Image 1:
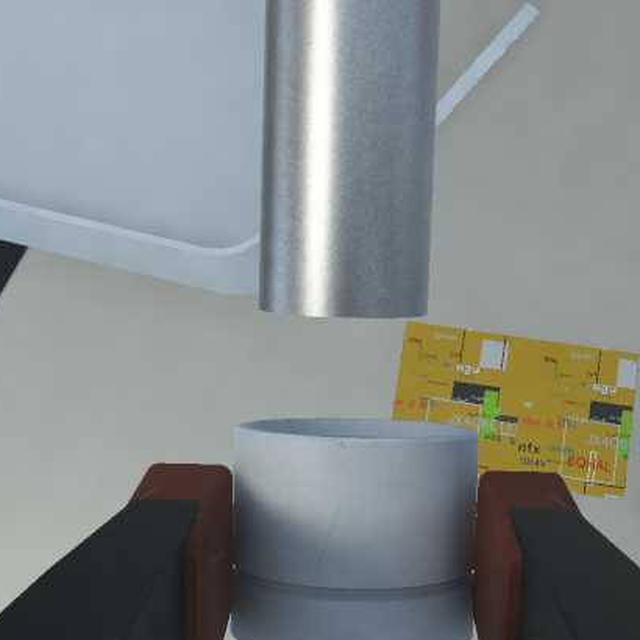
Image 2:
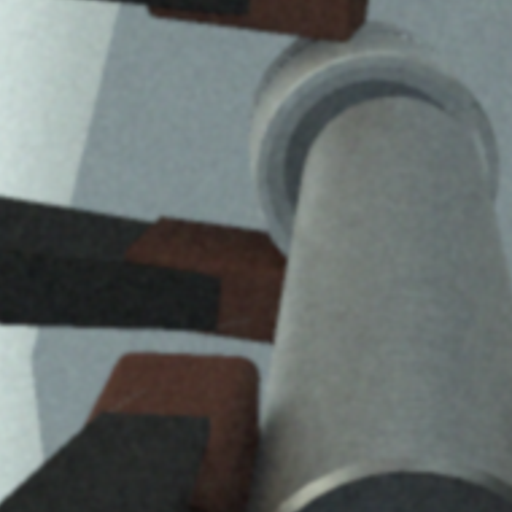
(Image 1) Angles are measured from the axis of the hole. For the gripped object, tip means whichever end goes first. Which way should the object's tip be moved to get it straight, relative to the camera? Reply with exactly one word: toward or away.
toward
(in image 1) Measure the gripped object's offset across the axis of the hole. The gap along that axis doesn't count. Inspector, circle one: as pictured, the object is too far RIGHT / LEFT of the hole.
Left
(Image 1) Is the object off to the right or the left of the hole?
It's off to the left.
